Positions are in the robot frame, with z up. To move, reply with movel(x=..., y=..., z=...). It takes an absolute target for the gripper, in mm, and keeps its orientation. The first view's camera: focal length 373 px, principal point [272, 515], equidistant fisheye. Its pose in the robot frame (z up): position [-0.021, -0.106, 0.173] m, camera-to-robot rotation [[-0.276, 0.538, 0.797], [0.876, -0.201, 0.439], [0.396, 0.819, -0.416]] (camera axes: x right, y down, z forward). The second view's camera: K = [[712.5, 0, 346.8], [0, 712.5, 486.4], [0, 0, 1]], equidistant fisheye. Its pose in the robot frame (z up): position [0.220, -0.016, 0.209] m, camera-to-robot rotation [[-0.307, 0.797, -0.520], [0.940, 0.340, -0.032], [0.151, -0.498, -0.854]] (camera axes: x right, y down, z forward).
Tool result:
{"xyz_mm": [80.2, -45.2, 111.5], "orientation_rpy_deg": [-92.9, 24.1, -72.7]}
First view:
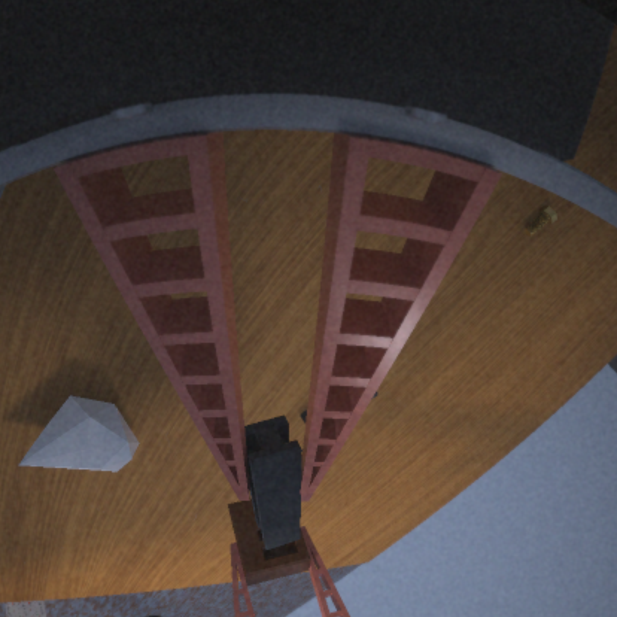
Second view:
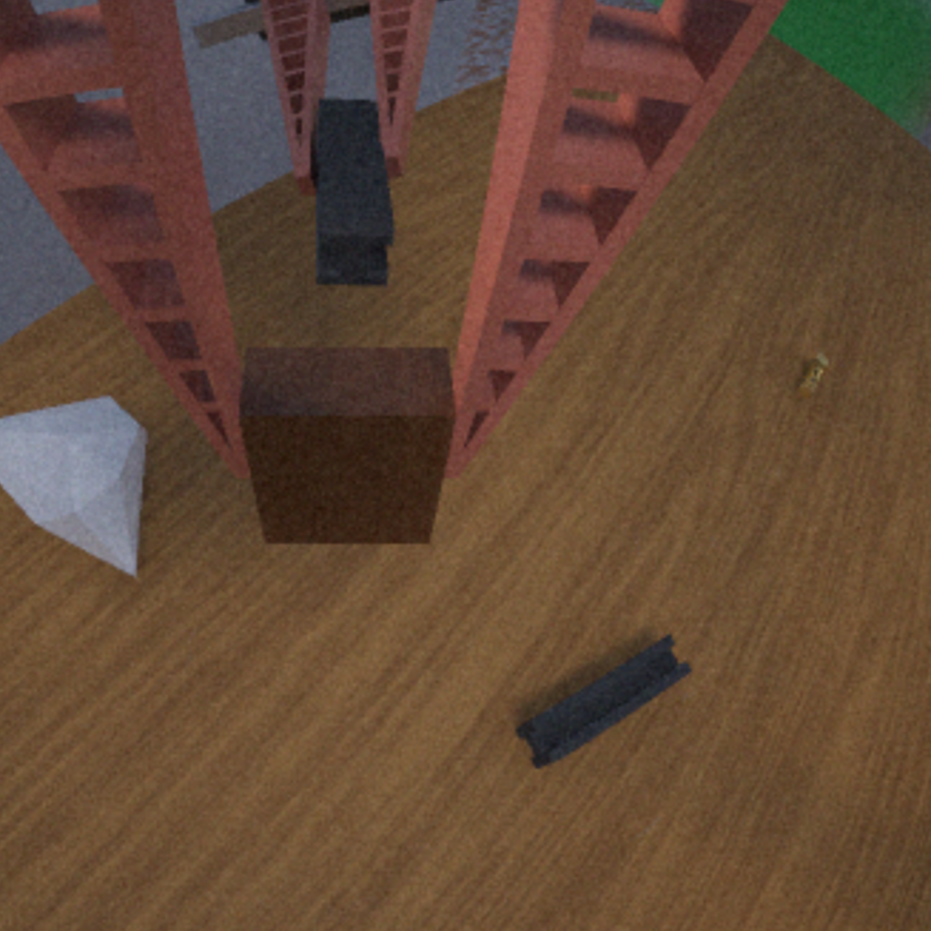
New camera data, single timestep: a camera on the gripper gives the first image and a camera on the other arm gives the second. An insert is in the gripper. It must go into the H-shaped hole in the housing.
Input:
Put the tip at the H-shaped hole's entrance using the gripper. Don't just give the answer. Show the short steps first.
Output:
Now at [80.2, -45.2, 111.5]
Move by [26.8, 12.0, -7.1]
x: 80.2 + 26.8 = 107.0
y: -45.2 + 12.0 = -33.2
z: 111.5 - 7.1 = 104.4
Answer: movel(x=107.0, y=-33.2, z=104.4)
